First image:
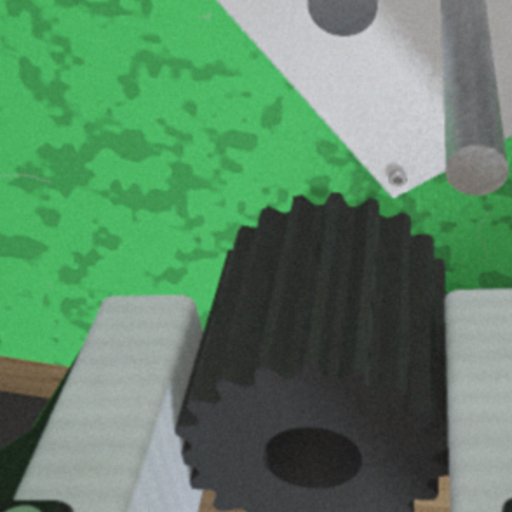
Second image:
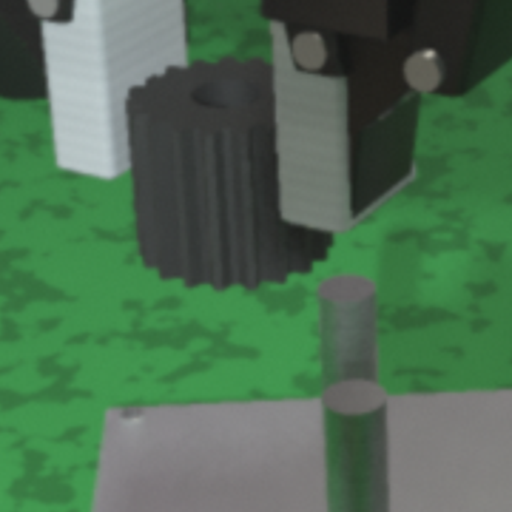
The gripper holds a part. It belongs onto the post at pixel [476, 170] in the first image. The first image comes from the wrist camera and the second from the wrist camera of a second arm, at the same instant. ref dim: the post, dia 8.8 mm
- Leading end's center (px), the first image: [335, 277]
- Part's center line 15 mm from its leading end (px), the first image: [321, 391]
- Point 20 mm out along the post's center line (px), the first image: [485, 282]
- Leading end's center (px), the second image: [236, 245]
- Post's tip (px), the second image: [354, 396]
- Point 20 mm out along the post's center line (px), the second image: [349, 265]
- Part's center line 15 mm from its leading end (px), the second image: [230, 143]
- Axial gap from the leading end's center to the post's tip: 18.9 mm
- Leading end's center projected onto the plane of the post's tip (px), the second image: [244, 366]
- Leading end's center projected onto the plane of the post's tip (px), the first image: [349, 173]

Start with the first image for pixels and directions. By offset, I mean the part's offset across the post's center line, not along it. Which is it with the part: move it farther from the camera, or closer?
Move it closer to the camera, 1.1 mm.

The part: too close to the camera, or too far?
Too far

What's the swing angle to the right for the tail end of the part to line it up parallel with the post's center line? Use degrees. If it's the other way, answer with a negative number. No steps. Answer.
0

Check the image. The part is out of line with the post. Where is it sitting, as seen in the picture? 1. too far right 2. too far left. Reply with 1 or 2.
2

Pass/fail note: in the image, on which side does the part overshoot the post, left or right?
Left
